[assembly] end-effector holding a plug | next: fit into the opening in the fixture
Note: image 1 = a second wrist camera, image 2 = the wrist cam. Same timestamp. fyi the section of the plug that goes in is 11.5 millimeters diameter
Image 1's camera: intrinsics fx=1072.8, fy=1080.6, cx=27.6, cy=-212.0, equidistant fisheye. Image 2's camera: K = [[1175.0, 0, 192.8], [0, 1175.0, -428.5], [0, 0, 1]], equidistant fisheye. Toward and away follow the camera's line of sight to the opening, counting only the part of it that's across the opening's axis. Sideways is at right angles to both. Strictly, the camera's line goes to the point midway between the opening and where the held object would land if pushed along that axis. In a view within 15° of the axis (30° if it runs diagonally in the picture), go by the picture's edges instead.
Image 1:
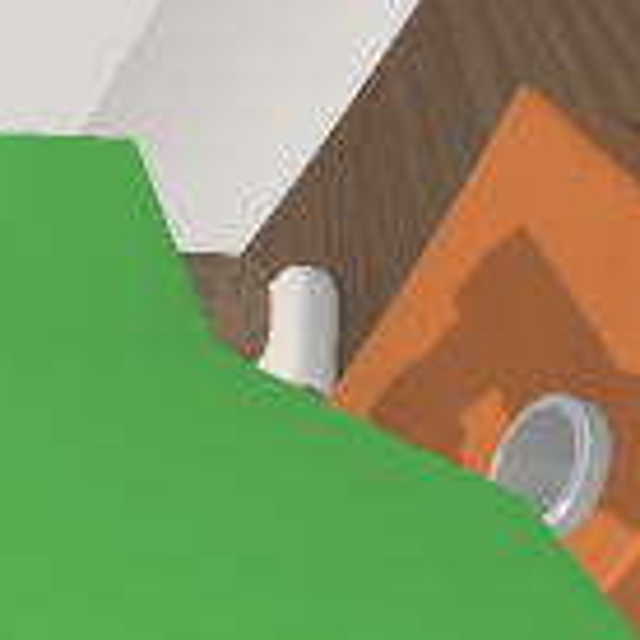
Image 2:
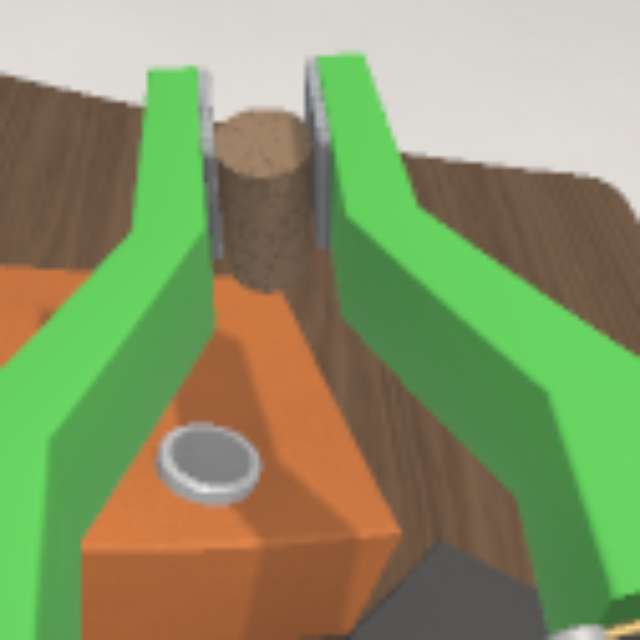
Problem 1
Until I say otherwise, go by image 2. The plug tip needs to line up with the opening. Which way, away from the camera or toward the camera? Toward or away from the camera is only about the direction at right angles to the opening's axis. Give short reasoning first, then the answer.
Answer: Image 2: tip at (268, 265), opening at (211, 456)
Image 1: tip at (250, 310), opening at (533, 466)
Let g be the gap along the axis, d the offset away from image 2's camera, and s the offset to the right in image 2
s ≈ -0.8 mm
In image 2 it looks 28.0 mm out along the axis: 0.72 g + 0.7 d = 28.0
In image 1 it looks -5.9 mm across the axis (down is positive): -0.82 d - 0.57 s = -5.9
Solving: g = 31.4 mm, d = 7.8 mm
Answer: toward
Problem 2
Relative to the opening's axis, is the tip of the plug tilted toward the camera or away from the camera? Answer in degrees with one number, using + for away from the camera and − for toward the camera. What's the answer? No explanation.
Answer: 19
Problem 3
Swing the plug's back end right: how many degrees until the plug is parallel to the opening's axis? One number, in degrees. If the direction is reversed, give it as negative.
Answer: 12
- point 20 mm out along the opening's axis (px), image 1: (360, 416)
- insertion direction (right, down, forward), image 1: [0.90, 0.43, -0.03]
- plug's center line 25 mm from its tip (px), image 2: (263, 142)
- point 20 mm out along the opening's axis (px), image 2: (244, 360)
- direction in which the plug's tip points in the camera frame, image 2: [0.06, 0.95, 0.30]
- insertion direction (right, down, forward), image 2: [-0.21, 0.98, 0.05]
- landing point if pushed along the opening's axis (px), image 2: (216, 422)
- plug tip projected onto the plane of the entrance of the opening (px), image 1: (524, 402)
